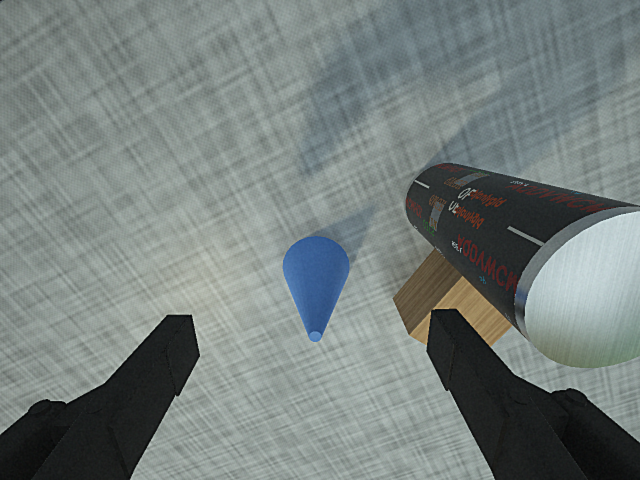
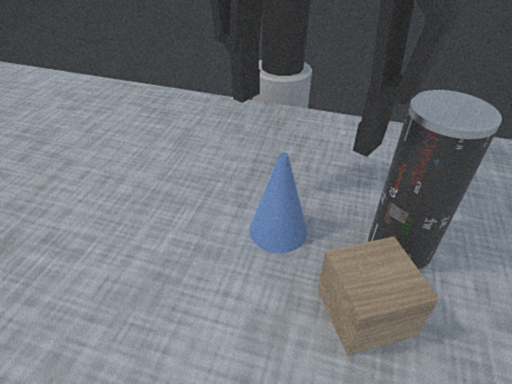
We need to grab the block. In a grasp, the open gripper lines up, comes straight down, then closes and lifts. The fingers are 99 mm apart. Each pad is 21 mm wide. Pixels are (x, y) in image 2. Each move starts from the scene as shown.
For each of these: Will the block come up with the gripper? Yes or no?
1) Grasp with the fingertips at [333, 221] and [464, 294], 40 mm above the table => No
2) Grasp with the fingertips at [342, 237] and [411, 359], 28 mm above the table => Yes
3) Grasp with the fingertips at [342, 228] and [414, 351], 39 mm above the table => Yes
